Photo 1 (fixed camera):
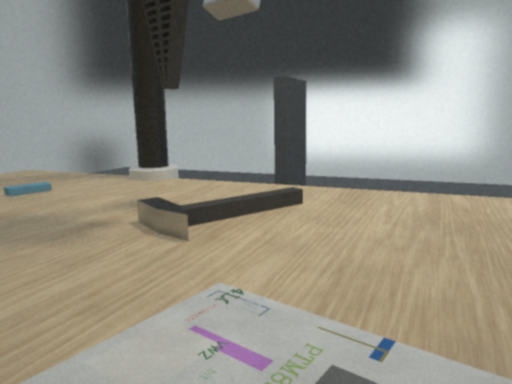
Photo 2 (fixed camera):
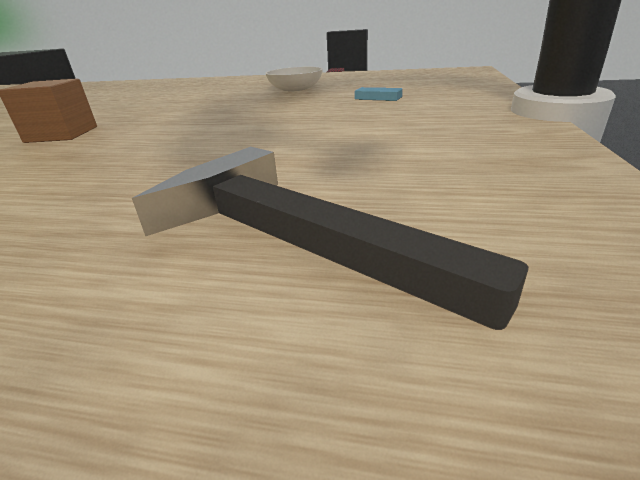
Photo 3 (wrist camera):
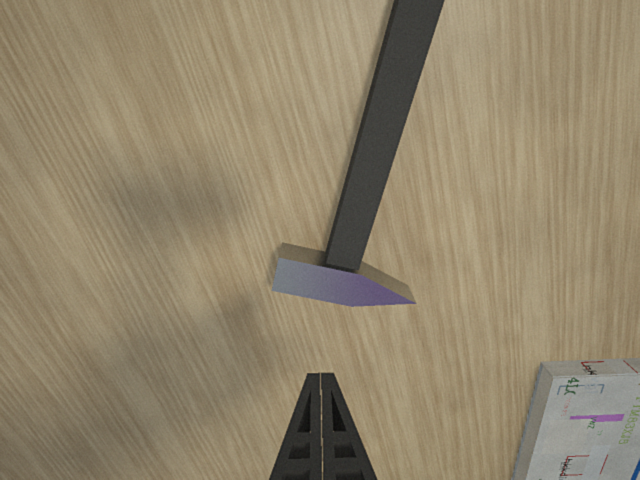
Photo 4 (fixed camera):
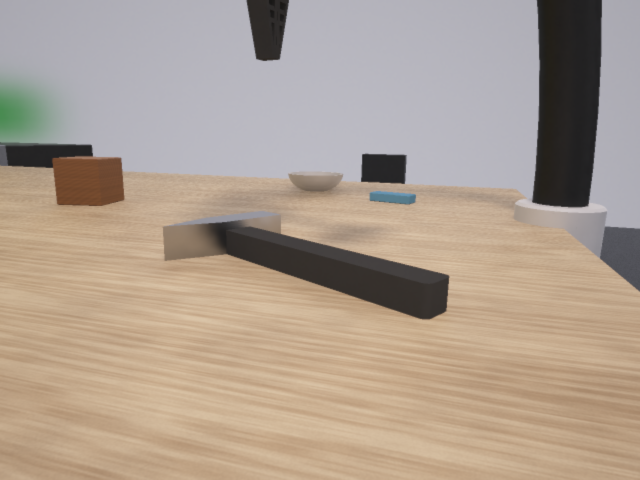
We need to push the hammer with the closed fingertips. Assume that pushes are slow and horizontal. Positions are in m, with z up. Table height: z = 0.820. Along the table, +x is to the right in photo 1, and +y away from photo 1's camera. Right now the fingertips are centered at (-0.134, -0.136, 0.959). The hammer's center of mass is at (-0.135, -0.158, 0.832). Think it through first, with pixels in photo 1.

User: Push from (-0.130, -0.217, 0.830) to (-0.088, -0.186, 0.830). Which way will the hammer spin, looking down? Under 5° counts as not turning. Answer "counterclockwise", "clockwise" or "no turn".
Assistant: Center of mass: (172, 214)
Path: (164, 233) to (215, 222)
Looking along the push, its line passes 0.051 m right of the center of mass.
Pushing on the right turns it counterclockwise.
Answer: counterclockwise
